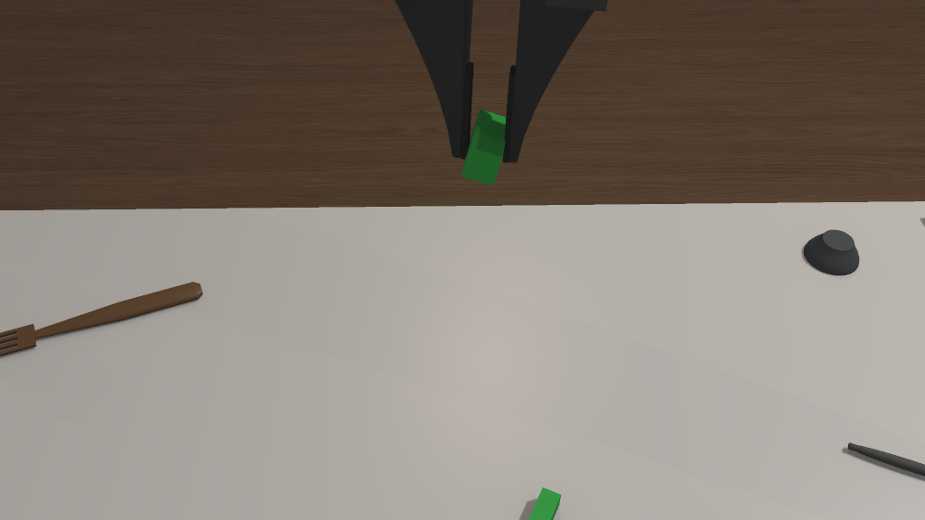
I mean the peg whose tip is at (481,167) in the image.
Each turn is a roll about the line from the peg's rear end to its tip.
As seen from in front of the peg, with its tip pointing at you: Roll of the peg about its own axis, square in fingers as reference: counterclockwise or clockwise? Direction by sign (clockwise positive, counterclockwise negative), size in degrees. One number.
13
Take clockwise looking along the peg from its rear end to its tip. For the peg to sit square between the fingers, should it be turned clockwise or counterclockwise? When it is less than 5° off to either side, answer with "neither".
Clockwise
